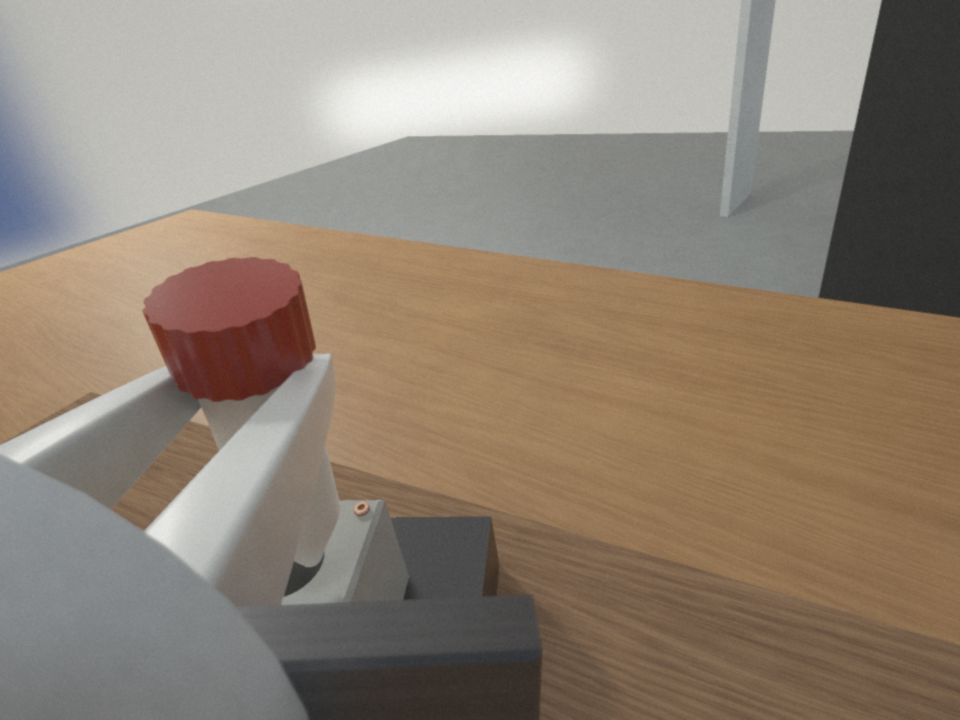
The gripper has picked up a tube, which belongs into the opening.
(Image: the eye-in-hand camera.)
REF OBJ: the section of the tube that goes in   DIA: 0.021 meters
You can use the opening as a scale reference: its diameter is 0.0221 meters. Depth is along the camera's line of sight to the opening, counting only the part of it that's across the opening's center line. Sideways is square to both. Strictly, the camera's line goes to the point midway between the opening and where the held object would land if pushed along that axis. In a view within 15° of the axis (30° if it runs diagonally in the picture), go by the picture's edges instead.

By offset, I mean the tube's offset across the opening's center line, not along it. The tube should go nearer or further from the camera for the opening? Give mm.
Further, 8.6 mm.
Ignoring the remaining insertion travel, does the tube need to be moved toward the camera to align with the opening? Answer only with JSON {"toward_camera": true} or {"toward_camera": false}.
{"toward_camera": false}
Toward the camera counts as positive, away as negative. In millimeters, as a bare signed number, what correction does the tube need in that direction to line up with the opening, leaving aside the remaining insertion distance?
-8.6
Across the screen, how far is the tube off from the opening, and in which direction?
6.5 mm to the right
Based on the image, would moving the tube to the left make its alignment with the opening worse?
No
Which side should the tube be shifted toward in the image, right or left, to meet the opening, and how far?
Left, 6.5 mm
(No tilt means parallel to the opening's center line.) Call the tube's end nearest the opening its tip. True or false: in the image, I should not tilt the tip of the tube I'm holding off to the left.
True
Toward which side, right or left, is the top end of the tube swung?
right
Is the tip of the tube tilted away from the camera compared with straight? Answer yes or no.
yes
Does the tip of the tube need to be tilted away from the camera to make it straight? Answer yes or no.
no
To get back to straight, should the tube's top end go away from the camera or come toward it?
Away
